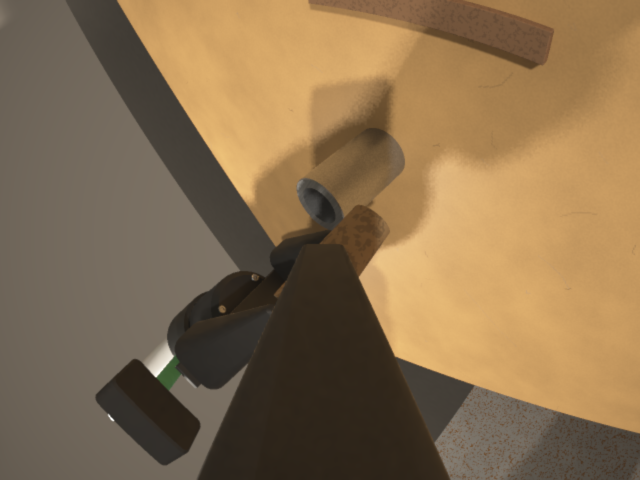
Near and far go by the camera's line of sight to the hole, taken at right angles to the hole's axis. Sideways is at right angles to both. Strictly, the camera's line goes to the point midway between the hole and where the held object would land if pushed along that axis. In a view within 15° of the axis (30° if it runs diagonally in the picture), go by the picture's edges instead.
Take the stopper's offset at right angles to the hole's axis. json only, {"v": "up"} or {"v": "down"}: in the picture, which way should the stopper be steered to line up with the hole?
{"v": "up"}

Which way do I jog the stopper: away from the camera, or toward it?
away

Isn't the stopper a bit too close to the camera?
Yes

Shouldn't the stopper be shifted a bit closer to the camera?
No

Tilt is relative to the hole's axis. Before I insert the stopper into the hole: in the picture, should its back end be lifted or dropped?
Lifted

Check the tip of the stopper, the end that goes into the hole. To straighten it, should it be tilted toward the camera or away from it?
Away from it

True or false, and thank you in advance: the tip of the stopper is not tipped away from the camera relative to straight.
True
